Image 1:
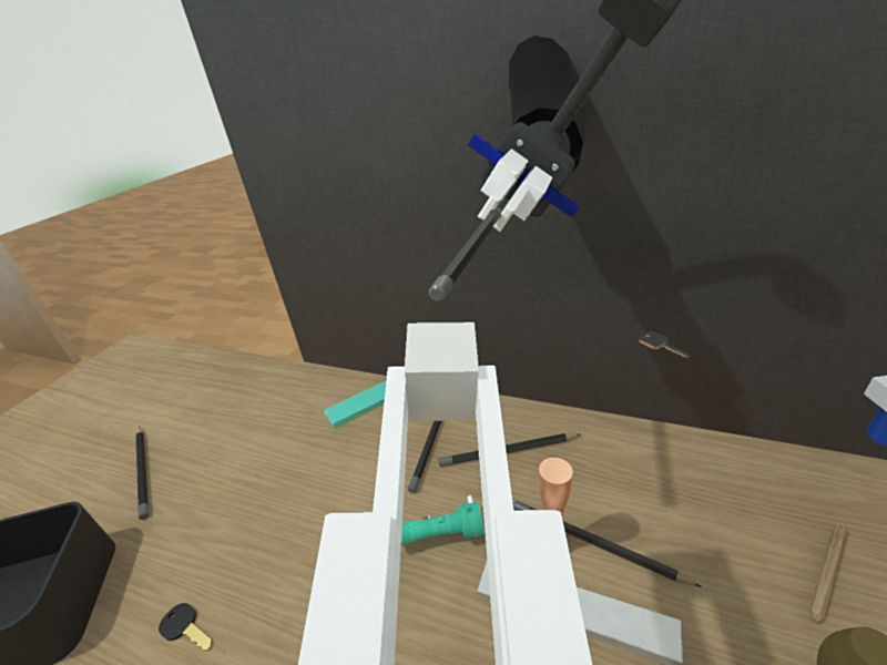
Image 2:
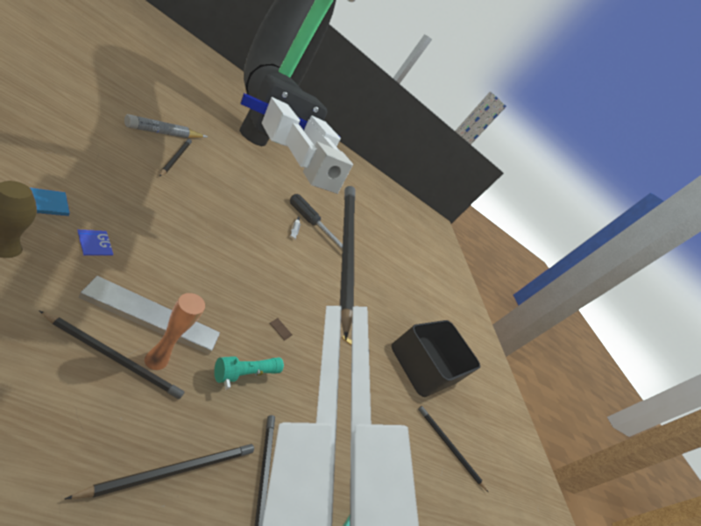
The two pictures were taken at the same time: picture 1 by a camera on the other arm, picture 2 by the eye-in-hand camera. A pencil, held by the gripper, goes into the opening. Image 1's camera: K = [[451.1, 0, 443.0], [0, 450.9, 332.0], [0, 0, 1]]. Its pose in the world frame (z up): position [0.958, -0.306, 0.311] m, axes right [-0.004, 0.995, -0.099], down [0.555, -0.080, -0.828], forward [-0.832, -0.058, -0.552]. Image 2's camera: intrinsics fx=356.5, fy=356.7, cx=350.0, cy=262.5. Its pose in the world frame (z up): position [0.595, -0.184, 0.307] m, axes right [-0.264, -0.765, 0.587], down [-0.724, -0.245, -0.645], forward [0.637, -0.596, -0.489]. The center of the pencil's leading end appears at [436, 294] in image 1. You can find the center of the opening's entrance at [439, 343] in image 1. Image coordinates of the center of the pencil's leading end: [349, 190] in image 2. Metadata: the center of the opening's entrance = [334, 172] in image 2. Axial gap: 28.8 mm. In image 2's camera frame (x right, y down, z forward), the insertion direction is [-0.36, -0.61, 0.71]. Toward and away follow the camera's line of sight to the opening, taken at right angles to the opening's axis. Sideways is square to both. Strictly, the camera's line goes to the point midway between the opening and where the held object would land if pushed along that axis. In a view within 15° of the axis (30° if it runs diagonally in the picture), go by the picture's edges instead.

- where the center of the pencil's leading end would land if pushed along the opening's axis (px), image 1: [436, 341]

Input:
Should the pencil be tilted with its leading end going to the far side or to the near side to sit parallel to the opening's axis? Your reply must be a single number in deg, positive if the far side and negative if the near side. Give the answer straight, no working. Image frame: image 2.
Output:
-12

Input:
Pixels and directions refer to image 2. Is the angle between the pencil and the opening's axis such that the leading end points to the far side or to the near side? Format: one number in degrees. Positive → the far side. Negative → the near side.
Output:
12
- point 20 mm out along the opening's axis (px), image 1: [439, 309]

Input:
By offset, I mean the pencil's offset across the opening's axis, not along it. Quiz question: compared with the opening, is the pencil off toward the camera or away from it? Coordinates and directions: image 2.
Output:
Away from it

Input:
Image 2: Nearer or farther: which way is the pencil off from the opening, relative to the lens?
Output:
Farther
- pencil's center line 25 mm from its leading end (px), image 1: [453, 271]
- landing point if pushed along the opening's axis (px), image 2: [336, 172]
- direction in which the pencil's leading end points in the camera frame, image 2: [0.01, -0.65, 0.76]
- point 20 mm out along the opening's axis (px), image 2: [343, 184]

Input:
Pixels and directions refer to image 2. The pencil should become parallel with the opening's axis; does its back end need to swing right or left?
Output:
right

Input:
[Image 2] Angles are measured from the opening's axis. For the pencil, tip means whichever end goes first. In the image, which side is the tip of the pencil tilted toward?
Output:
Right

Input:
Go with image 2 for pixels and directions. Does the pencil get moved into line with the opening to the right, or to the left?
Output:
left

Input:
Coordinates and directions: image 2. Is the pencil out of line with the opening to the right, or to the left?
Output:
right
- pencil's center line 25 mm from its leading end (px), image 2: [349, 209]
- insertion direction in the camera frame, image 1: [0.01, 0.68, -0.73]
